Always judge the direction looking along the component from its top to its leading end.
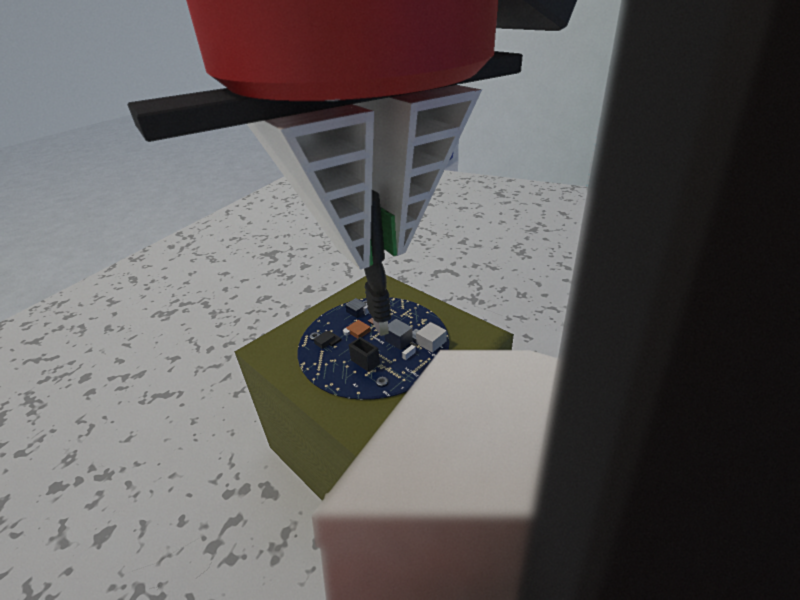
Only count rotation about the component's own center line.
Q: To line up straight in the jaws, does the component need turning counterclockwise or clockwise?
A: Counterclockwise
